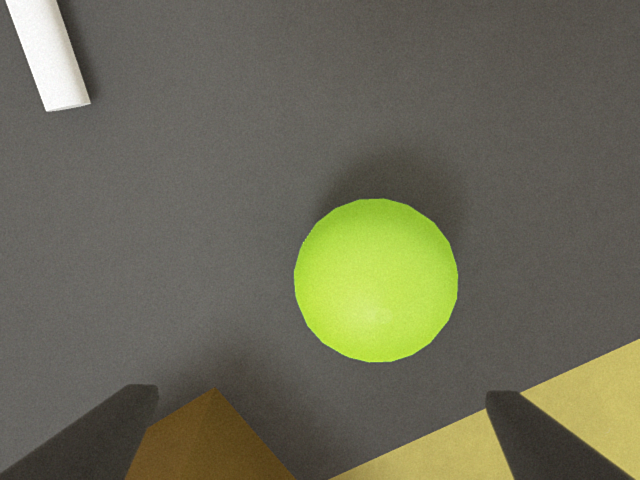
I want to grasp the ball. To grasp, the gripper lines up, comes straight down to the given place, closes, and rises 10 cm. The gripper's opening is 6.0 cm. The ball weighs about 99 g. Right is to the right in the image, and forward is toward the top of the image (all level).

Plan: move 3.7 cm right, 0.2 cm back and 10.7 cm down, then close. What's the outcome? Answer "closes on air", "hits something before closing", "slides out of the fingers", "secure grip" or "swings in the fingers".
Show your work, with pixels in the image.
Open fingertips: [340, 235] and [490, 237]
Their height above the table: 3.9 cm
Way in: a finger hits the ball at [340, 253].
Answer: hits something before closing
